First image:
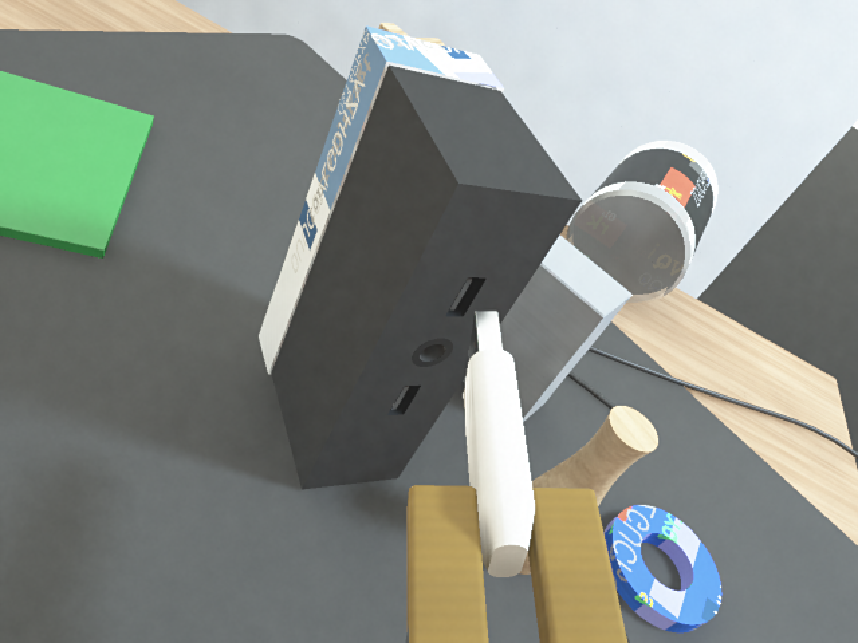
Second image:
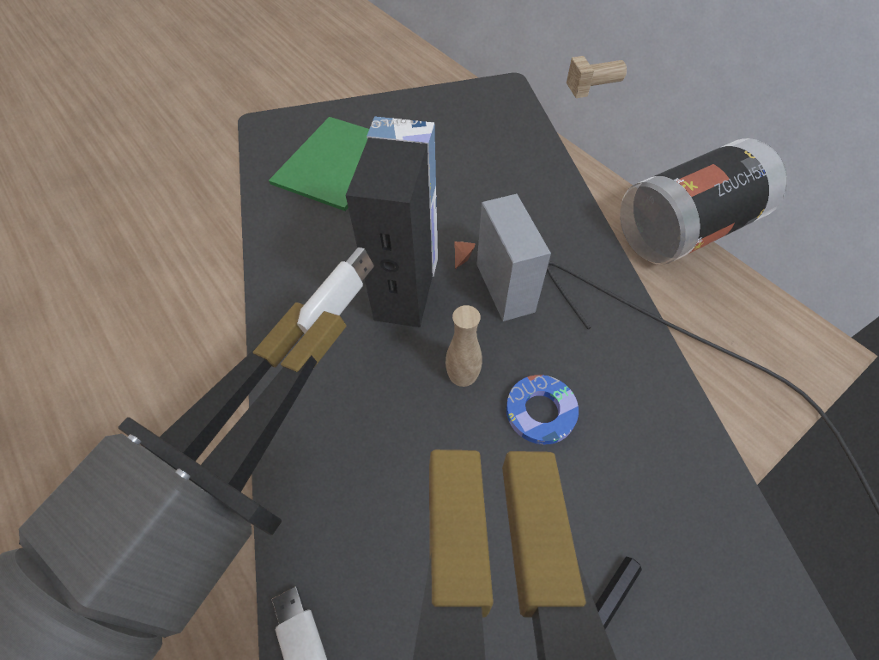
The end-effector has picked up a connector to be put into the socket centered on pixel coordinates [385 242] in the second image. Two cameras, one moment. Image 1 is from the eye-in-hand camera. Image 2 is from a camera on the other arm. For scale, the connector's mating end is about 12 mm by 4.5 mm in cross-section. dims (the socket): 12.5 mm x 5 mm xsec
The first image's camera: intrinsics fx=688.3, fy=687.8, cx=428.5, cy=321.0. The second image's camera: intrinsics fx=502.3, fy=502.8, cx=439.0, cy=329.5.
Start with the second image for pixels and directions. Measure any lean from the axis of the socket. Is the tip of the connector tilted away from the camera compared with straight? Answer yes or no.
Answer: no
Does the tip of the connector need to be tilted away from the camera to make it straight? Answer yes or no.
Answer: yes
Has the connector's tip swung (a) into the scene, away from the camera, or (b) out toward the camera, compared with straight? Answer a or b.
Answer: b
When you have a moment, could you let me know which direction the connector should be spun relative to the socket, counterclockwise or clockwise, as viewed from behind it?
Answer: Clockwise
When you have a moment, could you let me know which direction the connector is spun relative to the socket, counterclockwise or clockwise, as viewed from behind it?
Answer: Counterclockwise
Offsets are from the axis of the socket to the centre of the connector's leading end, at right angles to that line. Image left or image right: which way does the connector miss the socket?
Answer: Image left
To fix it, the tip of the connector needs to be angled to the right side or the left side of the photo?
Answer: It needs to be angled to the left side.
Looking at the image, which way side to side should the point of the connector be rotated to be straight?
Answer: Left
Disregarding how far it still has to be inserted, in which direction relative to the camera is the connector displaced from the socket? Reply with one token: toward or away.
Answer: toward
